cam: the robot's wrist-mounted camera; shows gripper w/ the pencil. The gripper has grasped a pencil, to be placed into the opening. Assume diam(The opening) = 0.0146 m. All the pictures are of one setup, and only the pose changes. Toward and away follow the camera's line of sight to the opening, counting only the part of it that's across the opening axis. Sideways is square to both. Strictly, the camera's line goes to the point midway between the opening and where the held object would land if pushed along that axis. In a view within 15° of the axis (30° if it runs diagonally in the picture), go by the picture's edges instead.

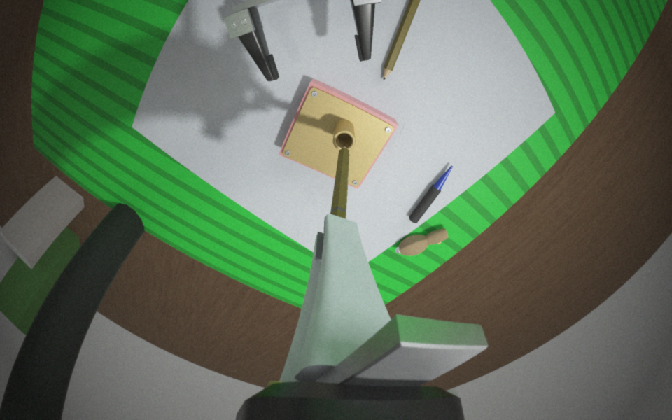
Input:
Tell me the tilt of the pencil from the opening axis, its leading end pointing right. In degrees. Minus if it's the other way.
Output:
+2
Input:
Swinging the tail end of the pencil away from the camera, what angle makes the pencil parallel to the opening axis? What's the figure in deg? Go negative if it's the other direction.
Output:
0
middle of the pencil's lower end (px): [344, 146]
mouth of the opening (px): [344, 141]

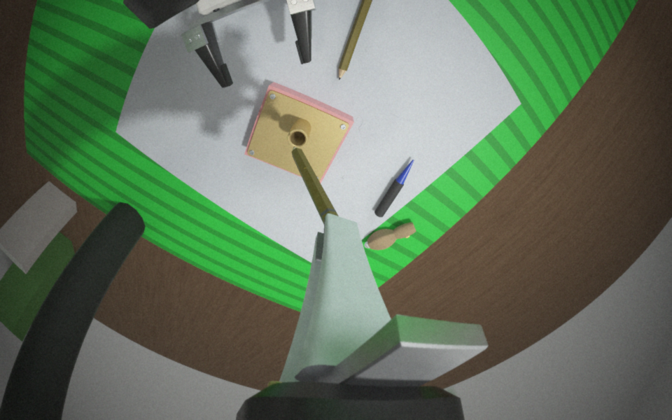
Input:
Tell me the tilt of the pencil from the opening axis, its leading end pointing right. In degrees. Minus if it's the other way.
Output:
-19
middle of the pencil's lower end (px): [293, 146]
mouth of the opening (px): [297, 139]
